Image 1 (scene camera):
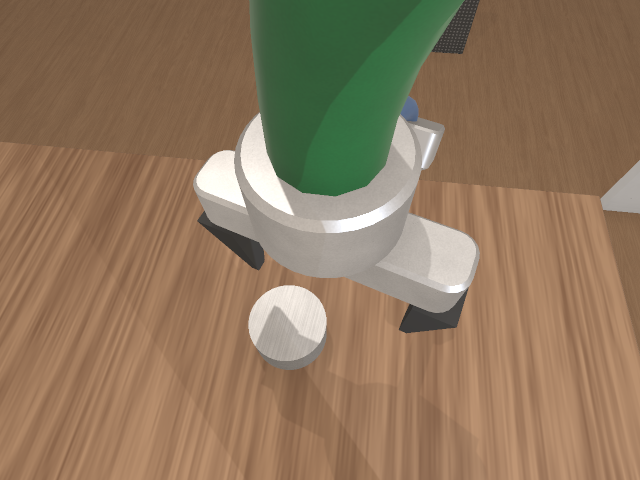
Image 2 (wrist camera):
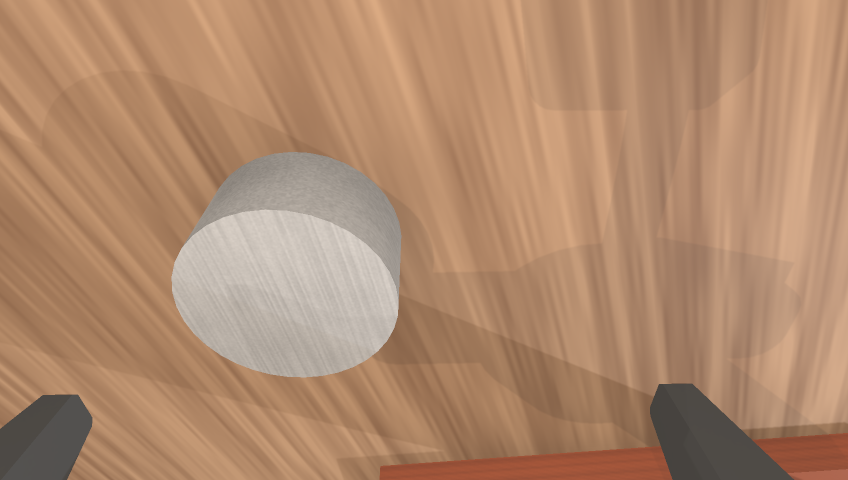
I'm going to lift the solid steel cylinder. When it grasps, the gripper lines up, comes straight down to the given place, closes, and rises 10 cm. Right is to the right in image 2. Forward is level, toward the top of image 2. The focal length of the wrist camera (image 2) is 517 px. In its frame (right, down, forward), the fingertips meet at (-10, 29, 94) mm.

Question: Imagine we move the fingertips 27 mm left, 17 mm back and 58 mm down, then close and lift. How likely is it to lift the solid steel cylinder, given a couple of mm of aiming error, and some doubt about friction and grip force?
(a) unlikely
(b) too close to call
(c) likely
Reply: c

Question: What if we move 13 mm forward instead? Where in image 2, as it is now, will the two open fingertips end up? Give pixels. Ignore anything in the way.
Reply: (55, 356) and (674, 345)

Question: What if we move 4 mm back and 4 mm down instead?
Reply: (103, 402) and (641, 392)

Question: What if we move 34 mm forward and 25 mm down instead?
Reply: (86, 173) and (650, 163)
